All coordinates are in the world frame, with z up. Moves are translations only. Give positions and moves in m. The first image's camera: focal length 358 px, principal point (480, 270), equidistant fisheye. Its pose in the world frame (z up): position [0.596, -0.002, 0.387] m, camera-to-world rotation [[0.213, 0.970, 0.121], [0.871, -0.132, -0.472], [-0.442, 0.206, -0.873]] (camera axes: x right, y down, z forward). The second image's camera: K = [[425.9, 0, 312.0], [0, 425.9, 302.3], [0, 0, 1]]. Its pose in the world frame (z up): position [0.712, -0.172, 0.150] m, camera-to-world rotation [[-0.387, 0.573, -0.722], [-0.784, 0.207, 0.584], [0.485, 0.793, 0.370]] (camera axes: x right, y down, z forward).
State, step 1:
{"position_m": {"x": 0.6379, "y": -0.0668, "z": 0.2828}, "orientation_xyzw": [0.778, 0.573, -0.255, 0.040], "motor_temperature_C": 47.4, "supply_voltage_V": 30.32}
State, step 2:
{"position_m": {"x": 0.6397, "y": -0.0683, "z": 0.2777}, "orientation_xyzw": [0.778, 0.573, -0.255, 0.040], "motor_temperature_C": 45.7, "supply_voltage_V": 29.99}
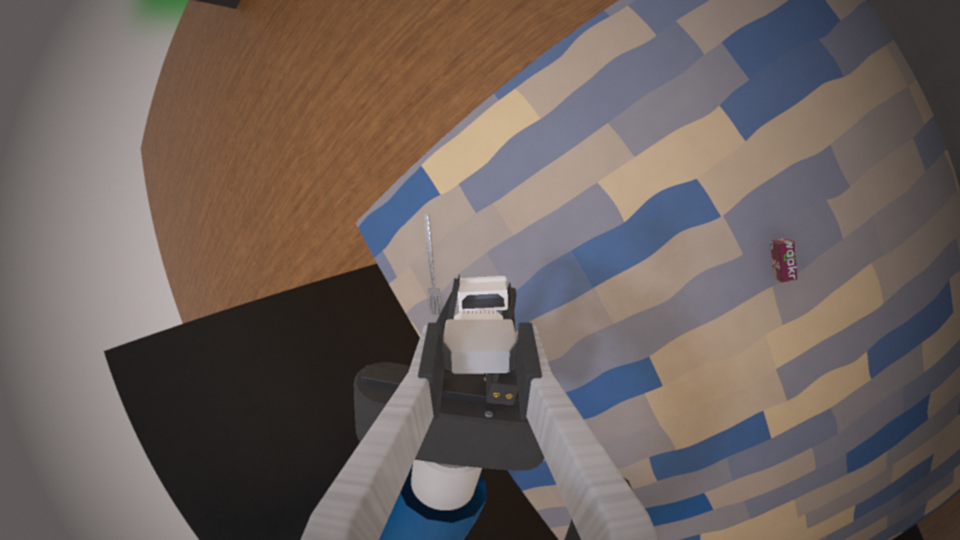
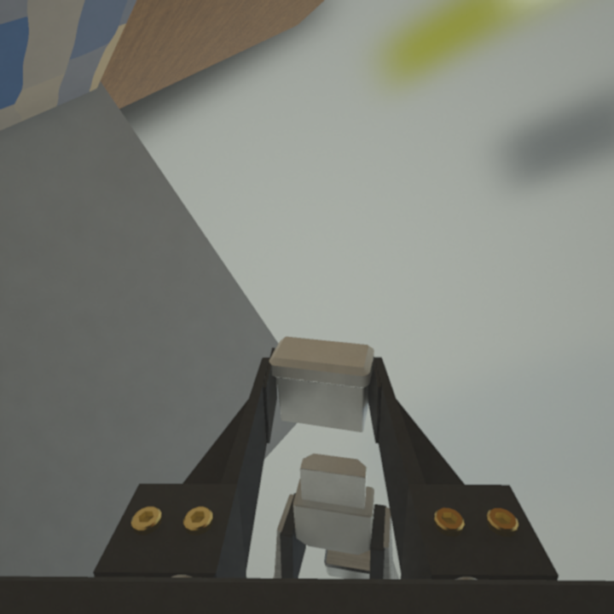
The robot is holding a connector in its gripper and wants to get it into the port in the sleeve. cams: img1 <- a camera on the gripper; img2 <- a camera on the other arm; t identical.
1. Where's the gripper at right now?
{"x": 0.6397, "y": -0.0683, "z": 0.2777}
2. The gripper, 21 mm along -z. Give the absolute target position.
{"x": 0.6397, "y": -0.0683, "z": 0.2567}
